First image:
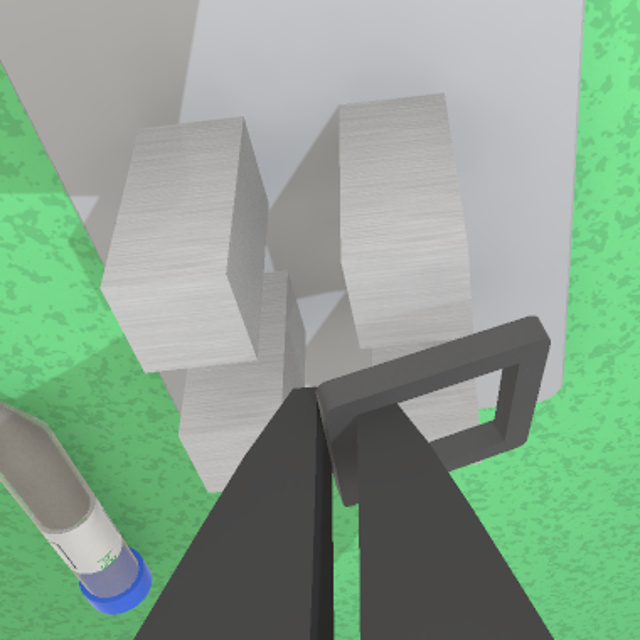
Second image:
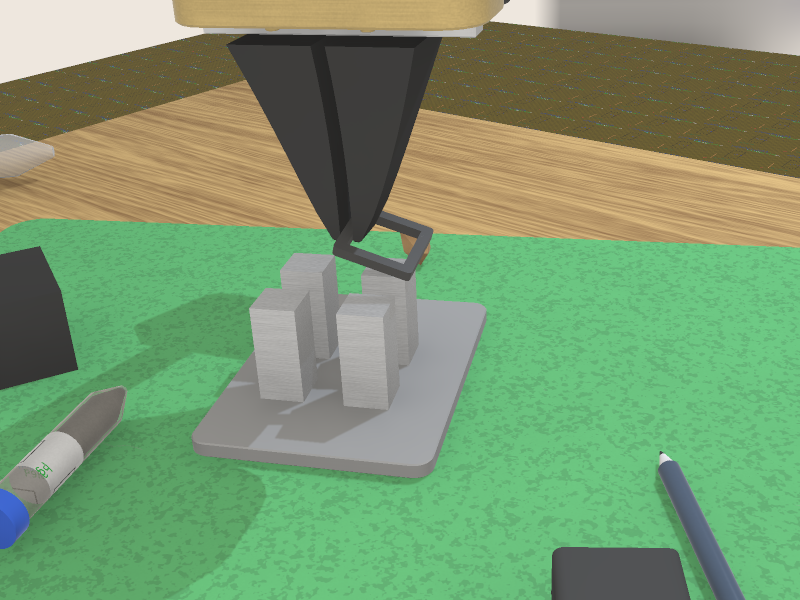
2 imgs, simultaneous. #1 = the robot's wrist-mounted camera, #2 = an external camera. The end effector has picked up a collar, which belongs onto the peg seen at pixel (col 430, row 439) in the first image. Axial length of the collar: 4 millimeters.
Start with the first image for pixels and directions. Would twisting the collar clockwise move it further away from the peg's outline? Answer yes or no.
Yes
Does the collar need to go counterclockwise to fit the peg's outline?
Yes
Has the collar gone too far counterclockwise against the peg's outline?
No
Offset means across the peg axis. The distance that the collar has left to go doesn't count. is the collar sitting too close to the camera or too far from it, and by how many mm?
too close to the camera, 25 mm
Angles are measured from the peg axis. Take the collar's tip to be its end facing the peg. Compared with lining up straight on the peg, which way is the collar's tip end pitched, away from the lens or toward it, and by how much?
Toward the lens, 11°
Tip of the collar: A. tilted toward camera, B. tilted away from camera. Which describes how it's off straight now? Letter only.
A
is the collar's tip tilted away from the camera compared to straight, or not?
no
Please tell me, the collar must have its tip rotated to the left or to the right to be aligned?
To the right.
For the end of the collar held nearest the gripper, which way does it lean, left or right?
right
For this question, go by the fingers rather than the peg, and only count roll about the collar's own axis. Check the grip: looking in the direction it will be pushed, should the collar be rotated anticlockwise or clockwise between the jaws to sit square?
It should be rotated anticlockwise between the jaws.
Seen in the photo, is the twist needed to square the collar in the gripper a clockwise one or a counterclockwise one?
It's a counterclockwise twist.
